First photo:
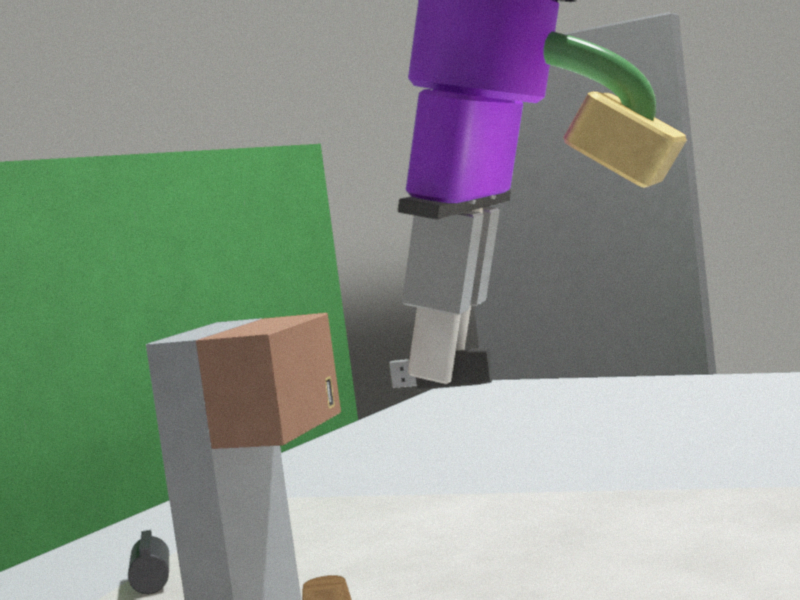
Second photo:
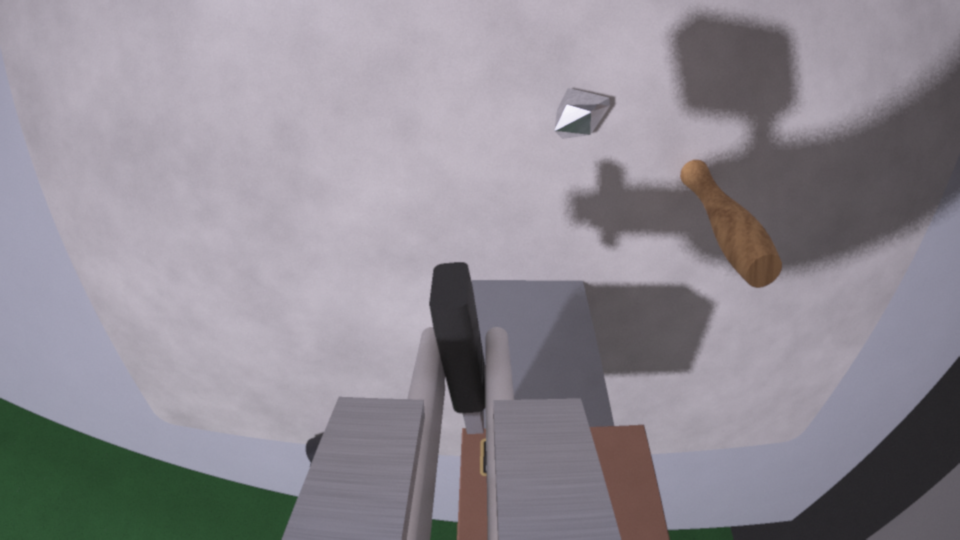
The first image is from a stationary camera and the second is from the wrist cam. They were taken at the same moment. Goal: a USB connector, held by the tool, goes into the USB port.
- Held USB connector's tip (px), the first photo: (391, 374)
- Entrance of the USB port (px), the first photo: (329, 392)
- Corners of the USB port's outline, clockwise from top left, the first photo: (325, 380), (330, 378), (333, 404), (329, 406)
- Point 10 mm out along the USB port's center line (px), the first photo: (349, 391)
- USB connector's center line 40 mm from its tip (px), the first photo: (476, 366)
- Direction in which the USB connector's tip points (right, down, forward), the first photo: [-0.96, 0.10, 0.24]
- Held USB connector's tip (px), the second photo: (475, 416)
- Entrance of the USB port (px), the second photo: (491, 457)
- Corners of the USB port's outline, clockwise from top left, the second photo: (483, 441), (498, 441), (499, 473), (483, 473)
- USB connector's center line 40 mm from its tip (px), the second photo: (453, 307)
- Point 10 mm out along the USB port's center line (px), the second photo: (491, 440)
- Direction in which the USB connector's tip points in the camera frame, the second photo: [0.11, 0.79, 0.60]
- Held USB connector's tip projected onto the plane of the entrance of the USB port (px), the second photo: (476, 471)
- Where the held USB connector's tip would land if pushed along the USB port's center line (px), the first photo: (332, 378)

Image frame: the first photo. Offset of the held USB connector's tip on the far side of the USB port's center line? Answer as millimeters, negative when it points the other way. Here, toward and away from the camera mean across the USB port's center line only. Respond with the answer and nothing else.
3.7

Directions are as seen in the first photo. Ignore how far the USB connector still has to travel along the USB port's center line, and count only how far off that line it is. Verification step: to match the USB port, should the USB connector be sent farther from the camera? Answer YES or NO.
NO

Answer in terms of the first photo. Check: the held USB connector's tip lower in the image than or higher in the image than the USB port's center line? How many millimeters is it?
Higher, 6.3 mm

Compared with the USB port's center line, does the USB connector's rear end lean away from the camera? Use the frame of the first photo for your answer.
Yes

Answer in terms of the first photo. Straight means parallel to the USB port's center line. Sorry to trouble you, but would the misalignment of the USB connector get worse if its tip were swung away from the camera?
No

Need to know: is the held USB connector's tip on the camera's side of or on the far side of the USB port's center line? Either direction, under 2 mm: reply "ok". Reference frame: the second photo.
Camera's side

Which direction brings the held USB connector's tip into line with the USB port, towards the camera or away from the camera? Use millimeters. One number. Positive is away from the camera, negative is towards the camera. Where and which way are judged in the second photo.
5.6
